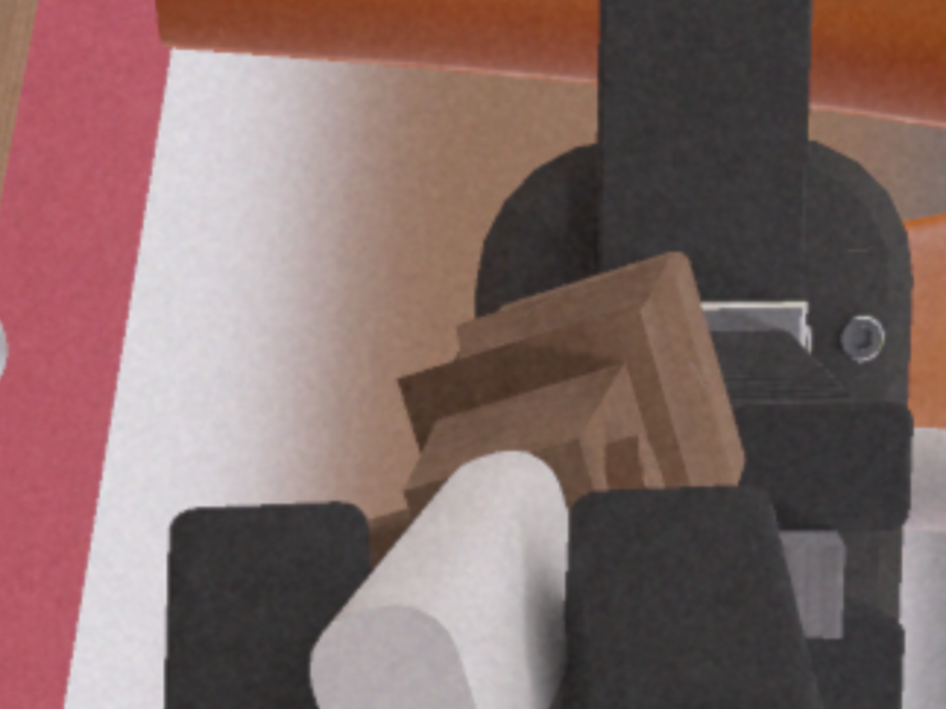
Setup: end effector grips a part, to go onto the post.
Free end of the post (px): (811, 592)
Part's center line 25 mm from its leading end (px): (576, 459)
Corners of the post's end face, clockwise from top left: (781, 546), (844, 546), (841, 638), (778, 637)
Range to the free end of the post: 18.7 cm
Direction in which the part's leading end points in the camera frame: [0.26, -0.34, 0.91]
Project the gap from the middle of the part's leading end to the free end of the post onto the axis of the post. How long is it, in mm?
Unclear from nearly end-on: roughly 0 to 6 mm. A side view would help.
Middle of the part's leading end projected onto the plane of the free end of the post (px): (621, 387)
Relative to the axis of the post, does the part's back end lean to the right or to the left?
Left
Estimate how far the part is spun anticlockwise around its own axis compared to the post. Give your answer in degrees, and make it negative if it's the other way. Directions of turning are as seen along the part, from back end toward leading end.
16.8
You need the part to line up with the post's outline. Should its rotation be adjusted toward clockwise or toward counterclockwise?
It should be adjusted toward clockwise.
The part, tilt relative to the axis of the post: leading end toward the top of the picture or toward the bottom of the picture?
Up
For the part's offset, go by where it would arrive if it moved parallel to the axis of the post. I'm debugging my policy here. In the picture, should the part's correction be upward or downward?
Downward
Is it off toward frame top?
Yes
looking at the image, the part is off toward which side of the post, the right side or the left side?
the left side
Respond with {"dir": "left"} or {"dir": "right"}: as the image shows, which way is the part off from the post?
{"dir": "left"}
